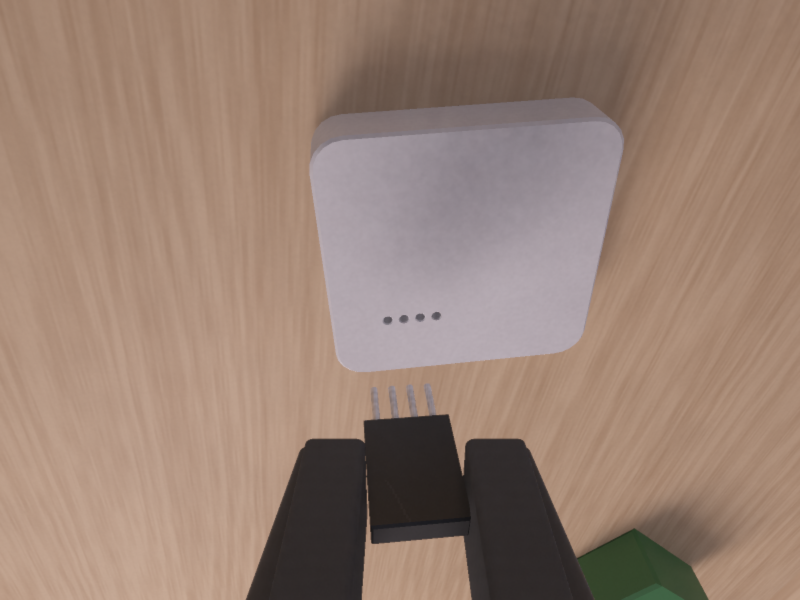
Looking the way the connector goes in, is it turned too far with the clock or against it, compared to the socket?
With it

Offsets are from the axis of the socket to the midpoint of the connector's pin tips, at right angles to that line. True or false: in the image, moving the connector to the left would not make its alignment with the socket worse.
False

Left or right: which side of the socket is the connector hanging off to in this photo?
left

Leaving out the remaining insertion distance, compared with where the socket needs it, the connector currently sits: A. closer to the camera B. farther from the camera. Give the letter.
B

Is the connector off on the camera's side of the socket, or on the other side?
the other side
